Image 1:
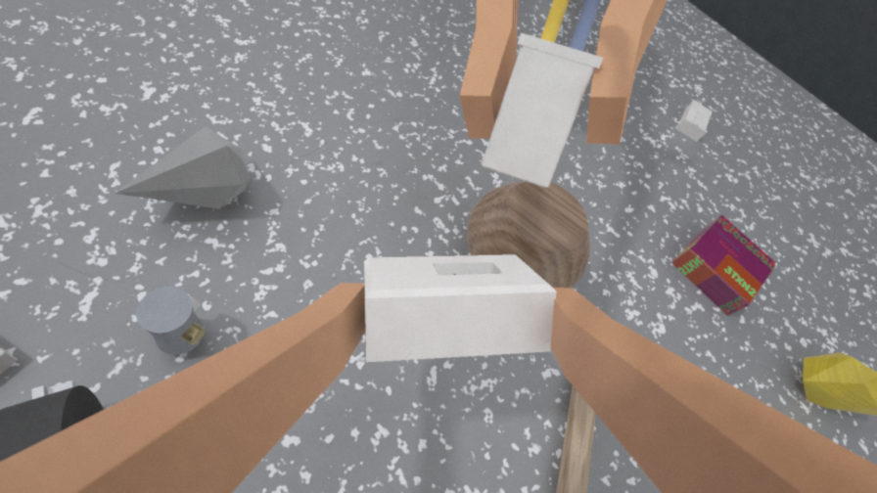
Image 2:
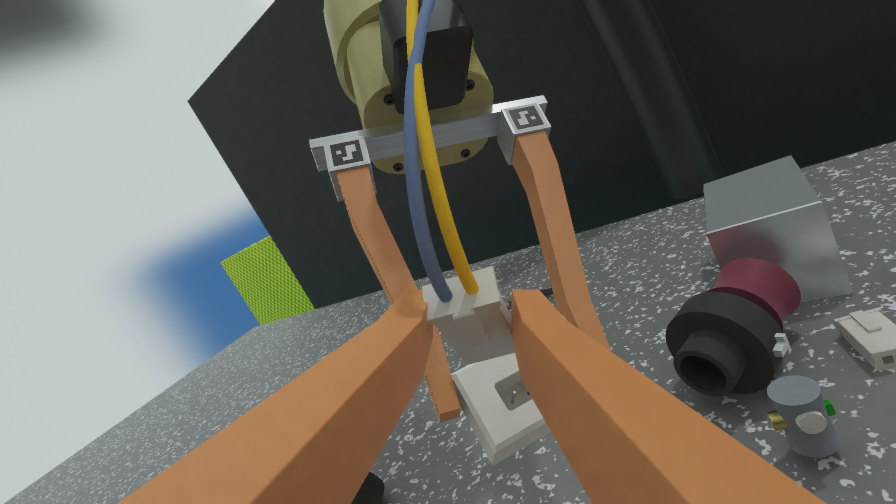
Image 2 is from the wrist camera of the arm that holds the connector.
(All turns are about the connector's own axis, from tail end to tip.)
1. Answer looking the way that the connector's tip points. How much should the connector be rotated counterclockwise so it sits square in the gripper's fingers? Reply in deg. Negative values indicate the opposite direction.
-9
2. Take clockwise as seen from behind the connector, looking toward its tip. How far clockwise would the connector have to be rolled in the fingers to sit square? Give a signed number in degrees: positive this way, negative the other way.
9
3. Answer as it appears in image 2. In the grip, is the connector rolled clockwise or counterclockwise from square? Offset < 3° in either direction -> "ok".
counterclockwise
